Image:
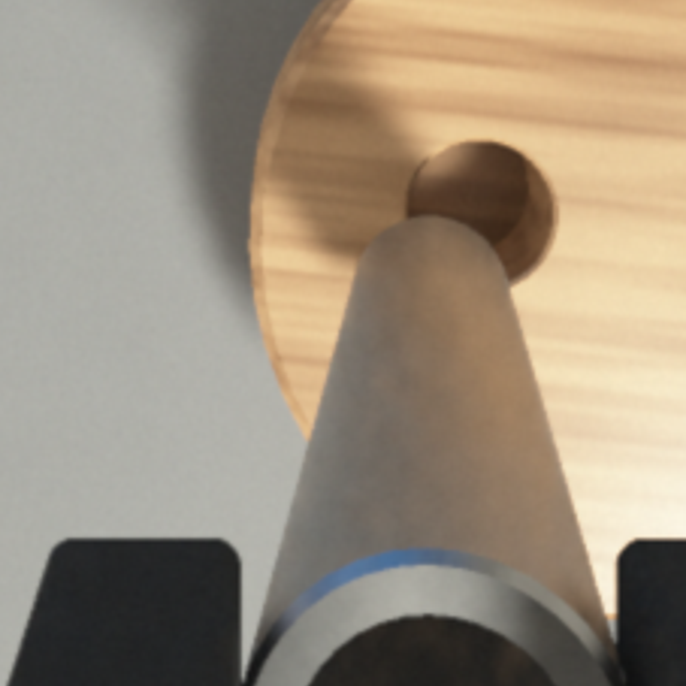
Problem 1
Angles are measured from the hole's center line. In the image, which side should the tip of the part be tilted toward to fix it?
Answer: Left

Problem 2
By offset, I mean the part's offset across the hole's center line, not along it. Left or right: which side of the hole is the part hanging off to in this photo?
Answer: left

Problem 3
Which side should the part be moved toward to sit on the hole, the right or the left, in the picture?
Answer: right

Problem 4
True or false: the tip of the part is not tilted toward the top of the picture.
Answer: True

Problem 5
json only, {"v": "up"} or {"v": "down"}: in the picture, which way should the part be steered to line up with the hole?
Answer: {"v": "up"}
